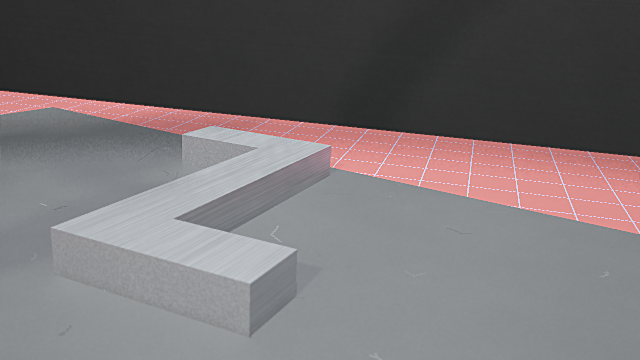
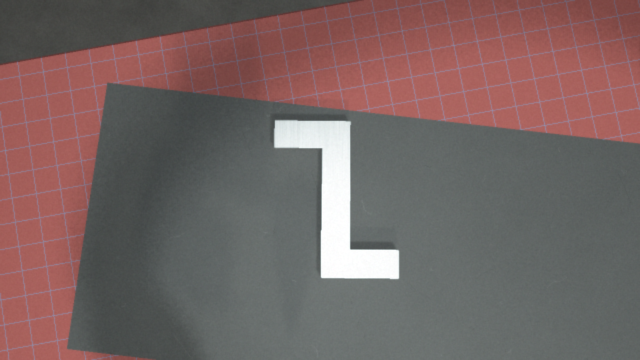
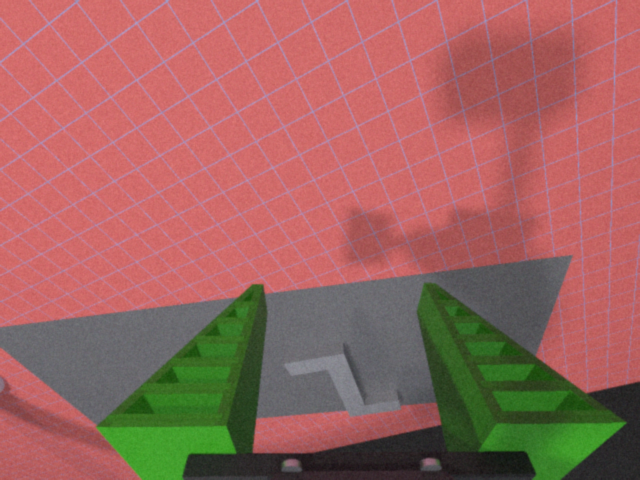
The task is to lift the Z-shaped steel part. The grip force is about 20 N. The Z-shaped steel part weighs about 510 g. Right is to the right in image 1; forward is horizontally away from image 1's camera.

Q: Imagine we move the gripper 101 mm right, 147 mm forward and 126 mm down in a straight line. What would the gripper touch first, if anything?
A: The table
